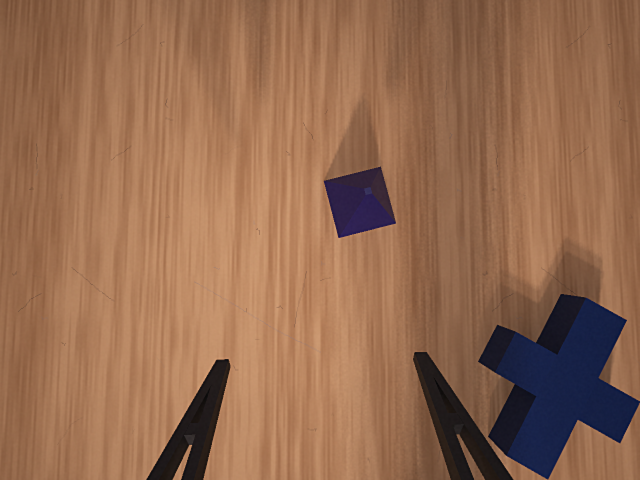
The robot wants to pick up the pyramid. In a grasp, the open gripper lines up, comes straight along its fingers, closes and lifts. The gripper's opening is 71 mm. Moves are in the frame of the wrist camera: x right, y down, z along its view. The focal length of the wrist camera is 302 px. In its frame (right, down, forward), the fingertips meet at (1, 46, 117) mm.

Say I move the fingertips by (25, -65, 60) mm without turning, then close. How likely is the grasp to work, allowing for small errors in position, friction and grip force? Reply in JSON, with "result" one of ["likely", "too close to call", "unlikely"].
{"result": "too close to call"}

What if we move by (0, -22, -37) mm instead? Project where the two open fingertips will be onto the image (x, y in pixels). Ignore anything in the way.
(187, 334) and (457, 324)

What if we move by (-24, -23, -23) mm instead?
(131, 318) and (359, 310)

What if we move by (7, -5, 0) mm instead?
(247, 350) and (431, 343)

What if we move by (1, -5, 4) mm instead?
(235, 345) and (413, 338)

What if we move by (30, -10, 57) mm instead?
(312, 305) and (435, 300)

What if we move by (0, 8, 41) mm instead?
(253, 345) and (389, 340)

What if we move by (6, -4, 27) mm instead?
(258, 331) and (408, 325)
